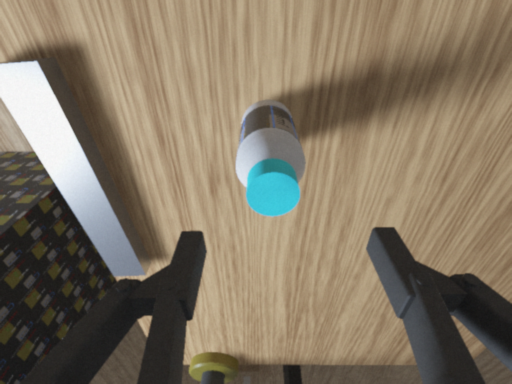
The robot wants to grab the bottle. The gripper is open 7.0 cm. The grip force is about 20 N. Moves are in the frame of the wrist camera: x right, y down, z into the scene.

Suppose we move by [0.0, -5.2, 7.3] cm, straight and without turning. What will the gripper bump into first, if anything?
Nothing

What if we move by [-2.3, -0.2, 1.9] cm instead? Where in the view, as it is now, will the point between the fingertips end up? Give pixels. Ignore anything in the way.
[236, 229]

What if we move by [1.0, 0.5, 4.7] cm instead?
[293, 234]

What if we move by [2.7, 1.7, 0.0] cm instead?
[349, 280]

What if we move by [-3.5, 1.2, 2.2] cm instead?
[213, 254]
